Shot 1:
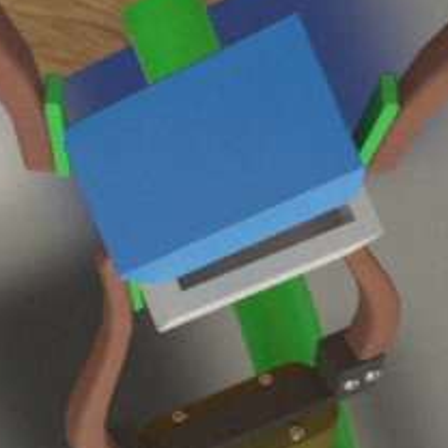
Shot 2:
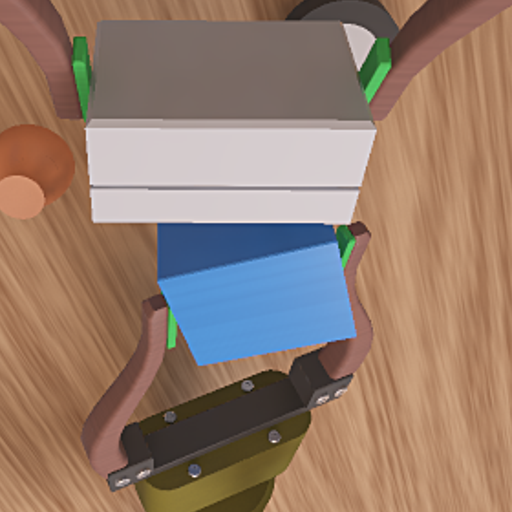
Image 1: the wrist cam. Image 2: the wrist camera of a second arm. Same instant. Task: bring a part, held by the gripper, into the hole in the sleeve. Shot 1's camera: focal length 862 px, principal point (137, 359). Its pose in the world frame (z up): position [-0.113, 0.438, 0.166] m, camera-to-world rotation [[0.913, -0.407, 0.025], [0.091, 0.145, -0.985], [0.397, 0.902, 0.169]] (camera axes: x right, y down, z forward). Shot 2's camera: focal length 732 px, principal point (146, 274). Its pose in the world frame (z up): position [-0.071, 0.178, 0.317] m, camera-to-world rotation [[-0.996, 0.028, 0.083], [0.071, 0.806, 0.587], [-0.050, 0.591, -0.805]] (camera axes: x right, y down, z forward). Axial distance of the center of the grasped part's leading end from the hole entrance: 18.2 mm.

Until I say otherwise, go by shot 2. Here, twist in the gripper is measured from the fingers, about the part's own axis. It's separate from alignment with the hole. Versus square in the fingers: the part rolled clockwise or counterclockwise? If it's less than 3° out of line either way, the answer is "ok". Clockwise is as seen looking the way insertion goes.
Counterclockwise
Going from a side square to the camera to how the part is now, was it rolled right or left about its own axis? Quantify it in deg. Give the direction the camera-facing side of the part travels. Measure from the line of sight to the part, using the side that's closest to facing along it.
Left, 8°
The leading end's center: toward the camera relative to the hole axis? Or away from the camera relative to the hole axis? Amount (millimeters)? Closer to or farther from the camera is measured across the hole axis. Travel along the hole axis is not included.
Away, 2.1 mm
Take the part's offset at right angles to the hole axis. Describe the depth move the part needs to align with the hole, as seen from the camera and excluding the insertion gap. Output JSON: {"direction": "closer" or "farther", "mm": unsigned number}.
{"direction": "closer", "mm": 2.1}
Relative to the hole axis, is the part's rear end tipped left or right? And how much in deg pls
Right, 18°
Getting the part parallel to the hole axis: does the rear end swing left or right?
Left
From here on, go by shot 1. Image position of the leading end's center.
(230, 181)
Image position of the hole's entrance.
(245, 199)
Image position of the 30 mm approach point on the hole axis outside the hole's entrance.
(278, 156)
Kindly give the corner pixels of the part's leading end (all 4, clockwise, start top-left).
(111, 166), (303, 73), (357, 198), (160, 285)
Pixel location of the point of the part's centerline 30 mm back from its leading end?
(210, 154)
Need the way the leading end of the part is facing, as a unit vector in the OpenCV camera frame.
[0.21, -0.06, 0.98]
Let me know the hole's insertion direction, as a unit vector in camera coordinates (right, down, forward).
[-0.08, 0.08, 0.99]
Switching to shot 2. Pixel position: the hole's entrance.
(216, 164)
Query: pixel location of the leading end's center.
(239, 221)
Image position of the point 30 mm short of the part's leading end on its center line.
(266, 300)
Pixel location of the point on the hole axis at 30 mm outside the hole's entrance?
(208, 259)
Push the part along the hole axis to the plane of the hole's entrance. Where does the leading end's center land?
(247, 160)
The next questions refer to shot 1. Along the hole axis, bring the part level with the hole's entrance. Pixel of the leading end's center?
(214, 205)
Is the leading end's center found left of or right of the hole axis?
Left
